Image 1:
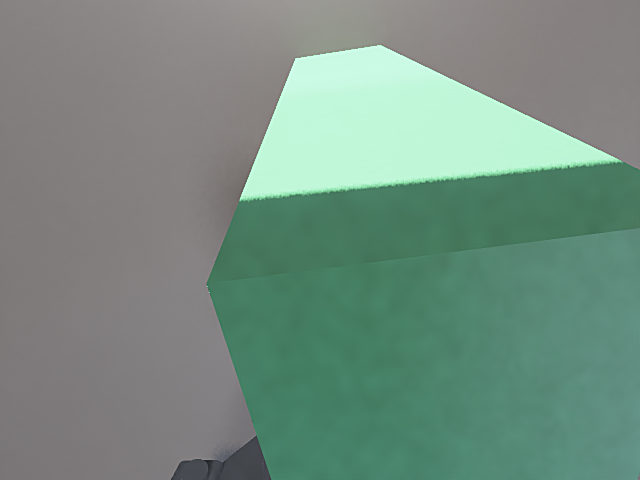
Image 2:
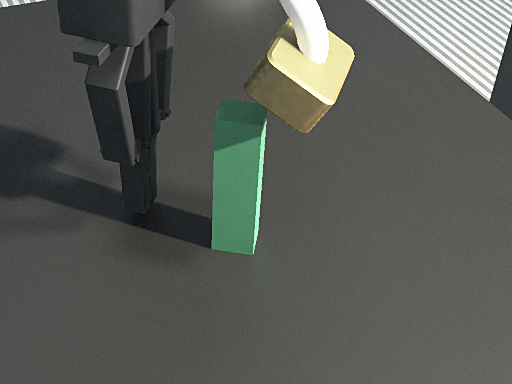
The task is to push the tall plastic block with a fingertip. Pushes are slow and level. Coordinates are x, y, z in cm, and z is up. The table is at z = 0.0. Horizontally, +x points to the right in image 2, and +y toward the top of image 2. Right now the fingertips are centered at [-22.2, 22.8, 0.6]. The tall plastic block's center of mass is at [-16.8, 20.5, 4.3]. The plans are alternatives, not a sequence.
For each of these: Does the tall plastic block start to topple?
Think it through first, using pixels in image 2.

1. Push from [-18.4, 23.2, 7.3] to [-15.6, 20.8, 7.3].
Center of mass: [238, 180]
Path: [209, 101] to [262, 130]
The push is 7.3 cm up, and the edge of the base is 1.1 cm past the center of mass.
Tipping takes table friction over about 0.2, and most tables have more.
Answer: Yes.

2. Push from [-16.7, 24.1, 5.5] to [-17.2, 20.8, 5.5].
Center of mass: [238, 180]
Path: [241, 121] to [230, 157]
The push is 5.5 cm up, and the edge of the base is 1.0 cm past the center of mass.
Tipping takes table friction over about 0.2, and most tables have more.
Answer: Yes.
